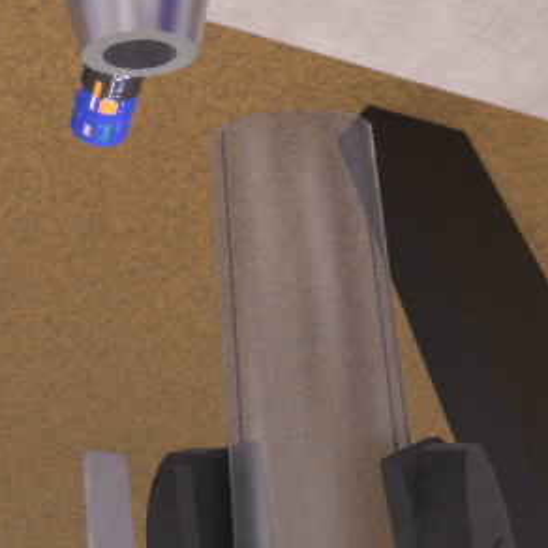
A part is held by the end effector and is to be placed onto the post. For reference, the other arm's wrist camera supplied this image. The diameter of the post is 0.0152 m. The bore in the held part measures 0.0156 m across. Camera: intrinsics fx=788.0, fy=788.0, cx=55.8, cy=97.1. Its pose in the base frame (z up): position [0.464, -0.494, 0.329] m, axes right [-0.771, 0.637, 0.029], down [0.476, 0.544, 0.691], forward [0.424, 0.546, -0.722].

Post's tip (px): (139, 55)
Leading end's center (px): (288, 132)
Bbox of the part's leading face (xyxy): [210, 108, 370, 152]
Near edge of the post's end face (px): (132, 30)
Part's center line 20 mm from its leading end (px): (304, 307)
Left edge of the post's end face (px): (82, 59)
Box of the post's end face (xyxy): [81, 30, 198, 76]
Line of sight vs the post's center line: 66.8 degrees
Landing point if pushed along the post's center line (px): (285, 104)
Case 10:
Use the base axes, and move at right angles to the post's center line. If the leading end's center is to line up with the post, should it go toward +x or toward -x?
+x
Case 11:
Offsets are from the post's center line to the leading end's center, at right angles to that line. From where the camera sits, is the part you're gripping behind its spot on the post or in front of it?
Behind
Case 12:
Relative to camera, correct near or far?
Near
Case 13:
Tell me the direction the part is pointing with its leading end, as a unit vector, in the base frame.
[-0.32, -0.33, -0.89]
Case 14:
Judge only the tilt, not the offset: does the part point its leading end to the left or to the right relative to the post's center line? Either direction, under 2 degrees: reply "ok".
ok
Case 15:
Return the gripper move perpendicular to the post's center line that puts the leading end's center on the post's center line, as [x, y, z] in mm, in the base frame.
[6.2, -22.5, 6.0]
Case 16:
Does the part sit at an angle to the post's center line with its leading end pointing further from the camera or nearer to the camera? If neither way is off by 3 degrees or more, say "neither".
neither
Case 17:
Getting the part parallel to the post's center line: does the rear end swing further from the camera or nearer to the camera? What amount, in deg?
Nearer, 1.3 degrees
